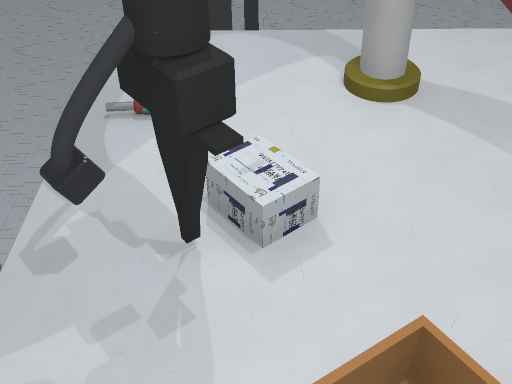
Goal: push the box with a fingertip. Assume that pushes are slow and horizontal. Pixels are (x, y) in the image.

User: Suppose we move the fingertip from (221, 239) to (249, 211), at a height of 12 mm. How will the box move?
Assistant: It slides along with almost no turn.
